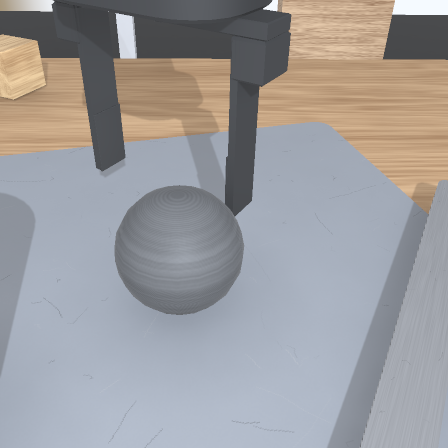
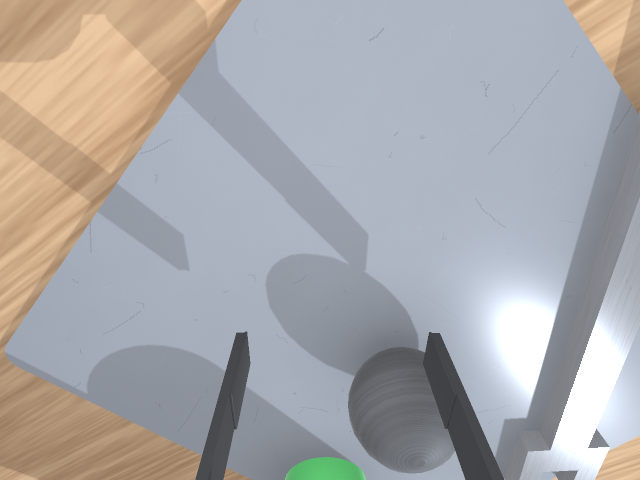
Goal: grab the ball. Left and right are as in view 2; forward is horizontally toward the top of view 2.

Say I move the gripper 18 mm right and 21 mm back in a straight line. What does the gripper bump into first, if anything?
The ball
